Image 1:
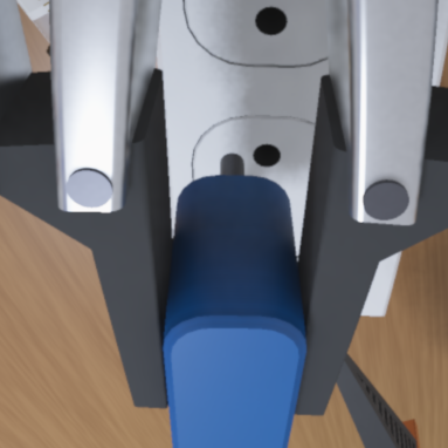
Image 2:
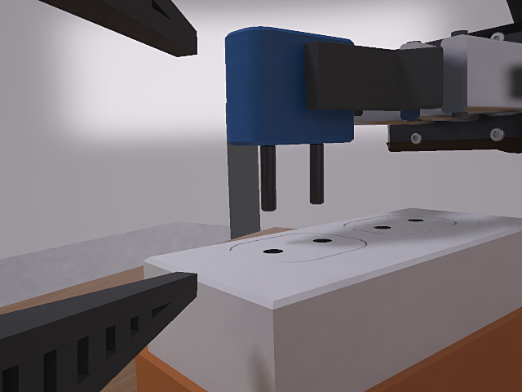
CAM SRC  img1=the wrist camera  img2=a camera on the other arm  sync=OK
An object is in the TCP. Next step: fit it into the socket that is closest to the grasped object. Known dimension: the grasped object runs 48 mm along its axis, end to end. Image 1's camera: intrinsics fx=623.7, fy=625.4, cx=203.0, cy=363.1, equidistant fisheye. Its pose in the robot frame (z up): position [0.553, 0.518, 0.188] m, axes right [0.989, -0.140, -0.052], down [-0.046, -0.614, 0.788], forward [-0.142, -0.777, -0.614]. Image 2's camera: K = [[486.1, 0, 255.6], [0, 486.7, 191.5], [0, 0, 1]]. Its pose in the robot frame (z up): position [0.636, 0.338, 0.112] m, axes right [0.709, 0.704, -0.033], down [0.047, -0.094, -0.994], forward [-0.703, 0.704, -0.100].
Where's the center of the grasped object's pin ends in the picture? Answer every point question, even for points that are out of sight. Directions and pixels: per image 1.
[230, 203]
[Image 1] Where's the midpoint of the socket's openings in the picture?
[265, 193]
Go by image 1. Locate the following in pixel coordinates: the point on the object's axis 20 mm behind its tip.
[231, 275]
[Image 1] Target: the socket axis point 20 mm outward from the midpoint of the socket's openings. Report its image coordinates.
[267, 258]
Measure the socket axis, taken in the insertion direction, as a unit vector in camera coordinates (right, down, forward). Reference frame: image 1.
[0.05, -0.79, 0.61]
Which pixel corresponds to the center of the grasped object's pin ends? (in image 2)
[293, 207]
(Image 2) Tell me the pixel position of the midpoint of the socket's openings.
[298, 245]
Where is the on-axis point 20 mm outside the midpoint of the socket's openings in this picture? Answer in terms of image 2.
[297, 174]
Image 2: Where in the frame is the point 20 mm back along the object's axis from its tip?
[293, 138]
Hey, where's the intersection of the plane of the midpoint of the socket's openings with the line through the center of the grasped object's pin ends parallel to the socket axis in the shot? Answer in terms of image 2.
[294, 239]
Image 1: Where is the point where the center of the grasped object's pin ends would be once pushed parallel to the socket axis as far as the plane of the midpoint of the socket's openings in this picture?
[231, 173]
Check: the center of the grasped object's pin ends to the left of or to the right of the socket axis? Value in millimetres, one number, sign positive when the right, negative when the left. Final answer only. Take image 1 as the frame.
-6.8
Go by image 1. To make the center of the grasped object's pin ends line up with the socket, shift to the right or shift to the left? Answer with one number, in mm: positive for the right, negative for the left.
6.8
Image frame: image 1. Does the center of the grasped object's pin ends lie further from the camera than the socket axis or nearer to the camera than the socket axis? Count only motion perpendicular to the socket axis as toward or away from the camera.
nearer
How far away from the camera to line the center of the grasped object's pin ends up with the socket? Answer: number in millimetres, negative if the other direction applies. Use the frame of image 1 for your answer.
5.0
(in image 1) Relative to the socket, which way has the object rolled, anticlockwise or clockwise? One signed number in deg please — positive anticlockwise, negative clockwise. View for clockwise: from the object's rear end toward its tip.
-1
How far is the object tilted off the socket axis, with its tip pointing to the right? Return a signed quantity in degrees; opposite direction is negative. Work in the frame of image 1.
-1
